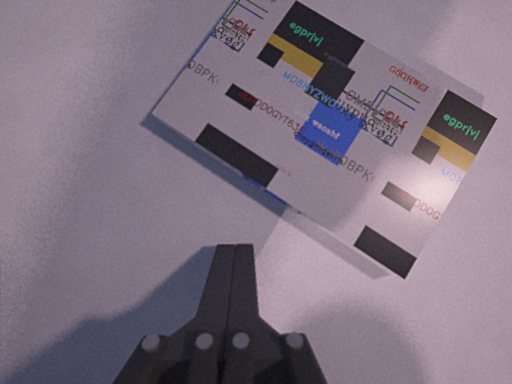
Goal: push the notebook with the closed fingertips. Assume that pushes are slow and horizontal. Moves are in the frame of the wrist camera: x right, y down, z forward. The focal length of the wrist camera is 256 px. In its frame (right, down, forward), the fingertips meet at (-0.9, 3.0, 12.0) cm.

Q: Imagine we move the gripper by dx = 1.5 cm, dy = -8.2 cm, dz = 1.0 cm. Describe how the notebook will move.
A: It slides, and turns clockwise by about 30° (seen from above).
